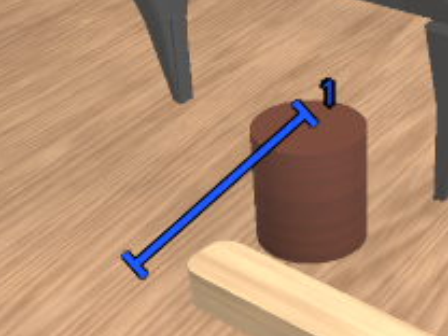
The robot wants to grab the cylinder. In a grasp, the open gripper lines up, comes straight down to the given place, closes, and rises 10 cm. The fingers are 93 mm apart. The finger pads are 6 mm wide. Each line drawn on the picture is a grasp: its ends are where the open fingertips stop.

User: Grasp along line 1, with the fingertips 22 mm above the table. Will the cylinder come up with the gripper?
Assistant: No.
